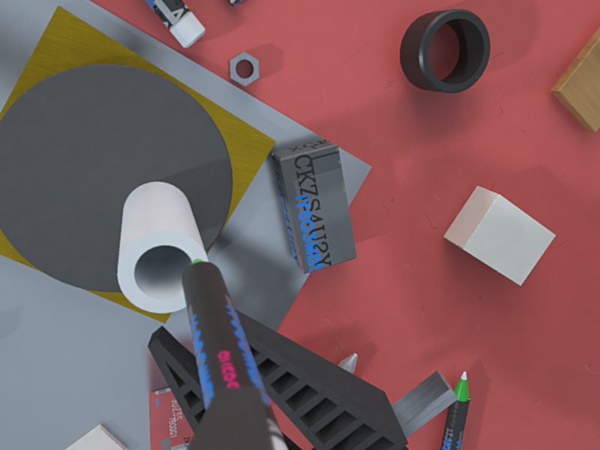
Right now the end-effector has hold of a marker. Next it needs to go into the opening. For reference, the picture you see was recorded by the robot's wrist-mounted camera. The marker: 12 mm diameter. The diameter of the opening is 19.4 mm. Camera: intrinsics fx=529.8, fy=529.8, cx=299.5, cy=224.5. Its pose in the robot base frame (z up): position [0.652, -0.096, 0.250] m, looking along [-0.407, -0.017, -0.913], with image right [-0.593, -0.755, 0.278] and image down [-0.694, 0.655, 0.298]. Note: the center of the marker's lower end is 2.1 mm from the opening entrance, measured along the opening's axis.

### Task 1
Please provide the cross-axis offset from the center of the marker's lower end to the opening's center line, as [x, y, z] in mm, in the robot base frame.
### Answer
[2.9, 11.0, 0.0]
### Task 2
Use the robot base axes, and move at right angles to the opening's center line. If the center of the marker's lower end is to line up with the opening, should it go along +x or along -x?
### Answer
+x
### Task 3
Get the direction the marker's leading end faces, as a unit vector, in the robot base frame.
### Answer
[0.00, 0.00, -1.00]
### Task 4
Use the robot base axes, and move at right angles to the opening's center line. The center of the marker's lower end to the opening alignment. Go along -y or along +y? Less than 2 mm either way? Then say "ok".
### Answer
+y
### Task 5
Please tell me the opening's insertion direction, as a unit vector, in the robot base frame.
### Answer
[0.00, 0.00, -1.00]
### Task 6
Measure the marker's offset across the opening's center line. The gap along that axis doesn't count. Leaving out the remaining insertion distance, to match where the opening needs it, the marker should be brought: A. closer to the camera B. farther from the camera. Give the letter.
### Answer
B
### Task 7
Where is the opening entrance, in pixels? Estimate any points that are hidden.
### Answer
(164, 272)
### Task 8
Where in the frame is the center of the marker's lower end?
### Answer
(196, 258)
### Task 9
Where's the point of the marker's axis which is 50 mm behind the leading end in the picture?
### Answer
(216, 331)
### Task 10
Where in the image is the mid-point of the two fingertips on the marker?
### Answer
(240, 430)
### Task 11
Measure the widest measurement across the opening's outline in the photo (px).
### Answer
60 px
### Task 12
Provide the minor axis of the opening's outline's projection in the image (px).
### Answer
54 px
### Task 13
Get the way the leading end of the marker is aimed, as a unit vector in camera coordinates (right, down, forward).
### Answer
[-0.28, -0.30, 0.91]
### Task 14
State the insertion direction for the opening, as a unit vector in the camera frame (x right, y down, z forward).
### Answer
[-0.28, -0.30, 0.91]
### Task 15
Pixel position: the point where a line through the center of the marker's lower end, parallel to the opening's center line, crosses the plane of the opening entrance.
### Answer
(195, 256)
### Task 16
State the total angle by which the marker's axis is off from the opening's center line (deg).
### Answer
0°
